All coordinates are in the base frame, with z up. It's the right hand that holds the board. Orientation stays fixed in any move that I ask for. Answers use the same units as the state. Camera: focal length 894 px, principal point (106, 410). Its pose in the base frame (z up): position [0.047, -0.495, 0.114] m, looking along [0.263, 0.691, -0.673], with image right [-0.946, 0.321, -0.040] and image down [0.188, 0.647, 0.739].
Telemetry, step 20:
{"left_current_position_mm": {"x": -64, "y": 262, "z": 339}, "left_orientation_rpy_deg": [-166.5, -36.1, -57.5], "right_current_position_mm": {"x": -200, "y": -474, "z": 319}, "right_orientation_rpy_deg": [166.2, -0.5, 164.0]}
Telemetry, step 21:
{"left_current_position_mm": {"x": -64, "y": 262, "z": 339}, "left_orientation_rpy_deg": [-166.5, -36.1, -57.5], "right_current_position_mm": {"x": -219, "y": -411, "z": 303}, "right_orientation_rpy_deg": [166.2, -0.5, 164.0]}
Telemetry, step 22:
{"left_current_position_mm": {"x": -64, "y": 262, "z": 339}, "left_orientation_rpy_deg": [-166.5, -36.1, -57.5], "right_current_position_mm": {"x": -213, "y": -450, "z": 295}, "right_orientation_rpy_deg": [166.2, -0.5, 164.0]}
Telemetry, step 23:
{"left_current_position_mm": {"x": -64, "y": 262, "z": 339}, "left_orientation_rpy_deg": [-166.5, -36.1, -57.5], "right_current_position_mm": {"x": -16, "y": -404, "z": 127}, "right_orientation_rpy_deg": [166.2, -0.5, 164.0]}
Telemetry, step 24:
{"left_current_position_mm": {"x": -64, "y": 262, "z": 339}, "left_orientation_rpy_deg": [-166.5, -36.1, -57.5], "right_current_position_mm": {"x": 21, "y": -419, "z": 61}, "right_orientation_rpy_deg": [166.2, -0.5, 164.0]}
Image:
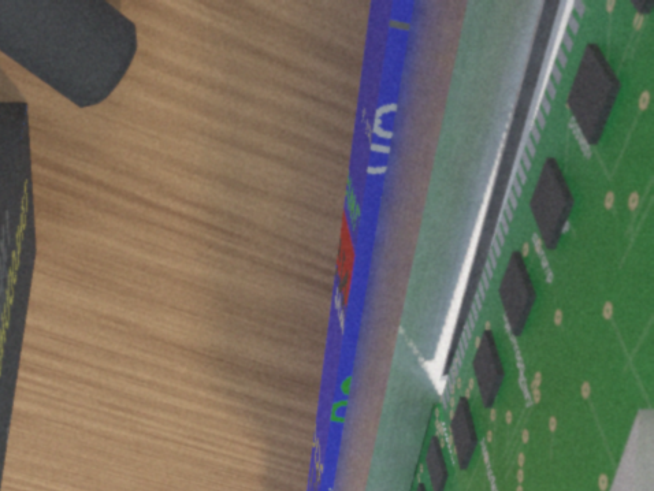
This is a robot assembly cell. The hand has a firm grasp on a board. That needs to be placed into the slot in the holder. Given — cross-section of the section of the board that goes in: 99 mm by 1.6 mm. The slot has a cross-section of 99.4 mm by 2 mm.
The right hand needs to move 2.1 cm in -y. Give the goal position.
{"x": 21, "y": -440, "z": 61}
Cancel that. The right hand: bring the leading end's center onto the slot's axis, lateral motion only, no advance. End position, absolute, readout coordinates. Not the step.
{"x": 21, "y": -419, "z": 61}
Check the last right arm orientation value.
[166.2, -0.5, 164.0]
